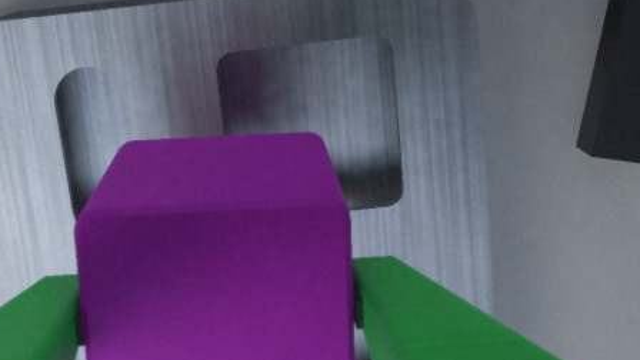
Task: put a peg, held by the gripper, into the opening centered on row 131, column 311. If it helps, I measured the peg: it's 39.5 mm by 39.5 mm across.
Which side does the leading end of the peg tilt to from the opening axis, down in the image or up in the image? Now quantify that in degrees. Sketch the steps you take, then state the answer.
Leading end at (226, 235)
30 mm back along its center line: (222, 289)
If it were straight, that would be at (224, 291)
The difference has a component of 2.1 px up in the image
At about 5.74 px/mm, that's 2.1 / 5.74 = 0.4 mm
Its back end leans asin(0.4 / 30) = 1° that way, so its leading end points down in the image
Answer: down, 1 deg
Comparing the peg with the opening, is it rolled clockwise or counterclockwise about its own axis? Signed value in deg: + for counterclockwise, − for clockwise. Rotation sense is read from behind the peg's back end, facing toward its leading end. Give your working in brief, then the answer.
Across its leading end, its midline runs from (129, 240) to (323, 230)
Matched to the opening, that would run from (129, 245) to (323, 224)
So it's rolled about 4° clockwise
Answer: -4
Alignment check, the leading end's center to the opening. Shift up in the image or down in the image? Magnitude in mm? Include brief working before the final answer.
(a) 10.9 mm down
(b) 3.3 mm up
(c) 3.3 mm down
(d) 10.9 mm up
Leading end at (226, 235), opening at (311, 131)
Gap along the axis ≈ 44.9 mm
Pushed straight in, it lands at (228, 176)
Its miss has a component of 45.1 px down in the image
Scale that way ≈ 4.14 px/mm
Offset = 45.1 / 4.14 = 10.9 mm
Answer: d
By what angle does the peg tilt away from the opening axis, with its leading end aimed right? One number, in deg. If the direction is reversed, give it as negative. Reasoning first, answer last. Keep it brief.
Leading end at (226, 235)
30 mm back along its center line: (222, 289)
If it were straight, that would be at (224, 291)
The difference has a component of 2.2 px left
At about 6.11 px/mm, that's 2.2 / 6.11 = 0.4 mm
Its back end leans asin(0.4 / 30) = 1° that way, so its leading end points right
Answer: 1
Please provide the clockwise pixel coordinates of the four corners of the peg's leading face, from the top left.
(121, 144), (320, 135), (326, 321), (136, 330)
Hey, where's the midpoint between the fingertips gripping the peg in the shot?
(220, 275)
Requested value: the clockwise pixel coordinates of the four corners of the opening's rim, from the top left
(214, 53), (391, 33), (405, 204), (234, 224)
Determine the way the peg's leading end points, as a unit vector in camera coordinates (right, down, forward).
[-0.02, -0.24, 0.97]
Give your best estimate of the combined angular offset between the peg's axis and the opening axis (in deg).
1 deg
